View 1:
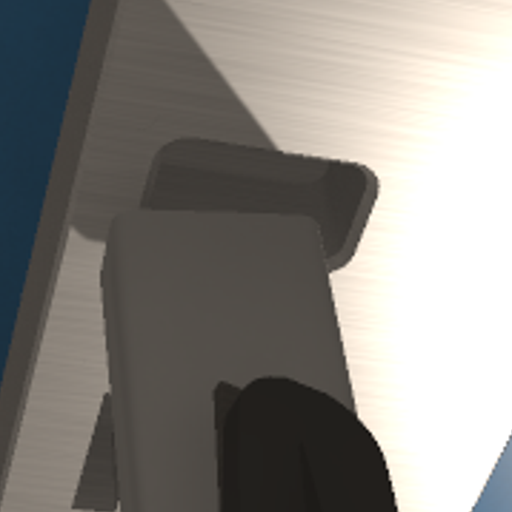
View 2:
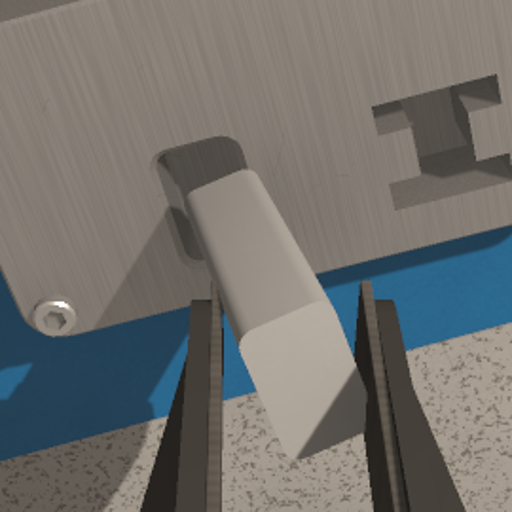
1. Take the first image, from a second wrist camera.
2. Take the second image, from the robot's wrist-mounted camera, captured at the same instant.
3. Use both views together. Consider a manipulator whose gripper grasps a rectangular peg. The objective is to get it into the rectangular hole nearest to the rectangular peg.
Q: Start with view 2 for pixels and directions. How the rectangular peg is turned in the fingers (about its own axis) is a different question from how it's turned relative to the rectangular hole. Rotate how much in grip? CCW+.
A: -20°
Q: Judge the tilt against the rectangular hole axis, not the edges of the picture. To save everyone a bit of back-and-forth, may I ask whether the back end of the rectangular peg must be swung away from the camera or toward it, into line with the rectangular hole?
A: Away
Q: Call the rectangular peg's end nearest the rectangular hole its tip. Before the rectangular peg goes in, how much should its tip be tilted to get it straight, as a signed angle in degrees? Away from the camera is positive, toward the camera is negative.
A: -6°
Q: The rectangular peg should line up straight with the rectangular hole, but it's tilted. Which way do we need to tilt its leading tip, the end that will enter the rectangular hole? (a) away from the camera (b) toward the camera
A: b
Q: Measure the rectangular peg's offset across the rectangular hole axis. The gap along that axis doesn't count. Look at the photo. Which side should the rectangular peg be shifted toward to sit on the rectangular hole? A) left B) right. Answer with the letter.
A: A
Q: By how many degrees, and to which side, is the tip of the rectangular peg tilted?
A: 9° to the left
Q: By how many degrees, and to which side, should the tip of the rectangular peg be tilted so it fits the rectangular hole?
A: 9° to the right
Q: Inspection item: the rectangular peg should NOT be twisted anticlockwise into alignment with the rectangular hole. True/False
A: True
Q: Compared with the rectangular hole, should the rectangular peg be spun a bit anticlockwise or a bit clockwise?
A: clockwise
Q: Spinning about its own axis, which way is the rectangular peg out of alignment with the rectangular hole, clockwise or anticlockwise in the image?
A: It's out anticlockwise.
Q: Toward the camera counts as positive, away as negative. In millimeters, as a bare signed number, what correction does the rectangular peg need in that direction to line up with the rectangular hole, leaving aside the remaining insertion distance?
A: 4
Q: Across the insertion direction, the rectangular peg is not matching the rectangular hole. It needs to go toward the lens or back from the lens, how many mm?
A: Toward the lens, 4 mm.
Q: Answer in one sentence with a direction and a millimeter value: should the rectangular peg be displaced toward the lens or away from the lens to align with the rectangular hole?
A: It should be displaced 4 mm toward the lens.
